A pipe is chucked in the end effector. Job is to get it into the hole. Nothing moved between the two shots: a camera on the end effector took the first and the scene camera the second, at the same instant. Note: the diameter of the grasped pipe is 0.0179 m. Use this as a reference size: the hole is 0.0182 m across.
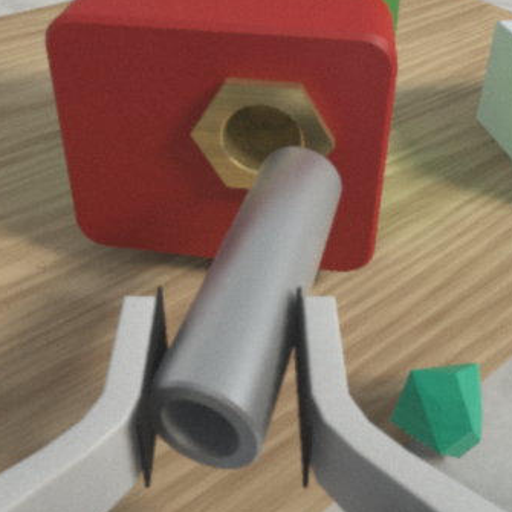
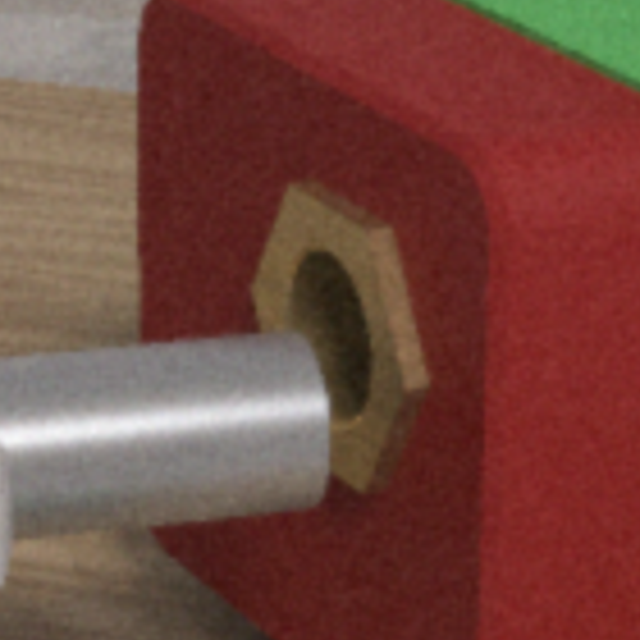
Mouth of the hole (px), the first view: (261, 140)
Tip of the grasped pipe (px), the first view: (300, 181)
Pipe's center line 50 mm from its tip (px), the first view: (218, 384)
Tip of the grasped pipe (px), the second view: (301, 419)
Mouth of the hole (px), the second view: (326, 338)
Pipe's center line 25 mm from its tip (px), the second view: (60, 444)
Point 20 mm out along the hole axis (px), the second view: (151, 369)
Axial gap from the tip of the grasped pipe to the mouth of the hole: 8.1 mm
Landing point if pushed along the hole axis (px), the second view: (371, 405)
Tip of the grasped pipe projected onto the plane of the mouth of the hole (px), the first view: (303, 158)

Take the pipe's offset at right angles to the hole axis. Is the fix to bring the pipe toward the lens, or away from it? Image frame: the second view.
Away from the lens, 7.1 mm.

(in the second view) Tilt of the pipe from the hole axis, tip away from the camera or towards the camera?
Towards

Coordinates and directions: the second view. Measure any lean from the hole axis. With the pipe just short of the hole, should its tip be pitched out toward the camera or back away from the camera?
Back away from the camera

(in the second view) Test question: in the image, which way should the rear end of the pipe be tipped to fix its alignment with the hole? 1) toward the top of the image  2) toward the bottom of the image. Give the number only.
2

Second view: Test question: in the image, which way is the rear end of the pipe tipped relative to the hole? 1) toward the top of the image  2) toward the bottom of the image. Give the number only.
1

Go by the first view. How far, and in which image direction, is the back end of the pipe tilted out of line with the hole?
10° to the left

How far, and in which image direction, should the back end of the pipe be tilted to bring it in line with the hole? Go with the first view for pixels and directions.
10° to the right
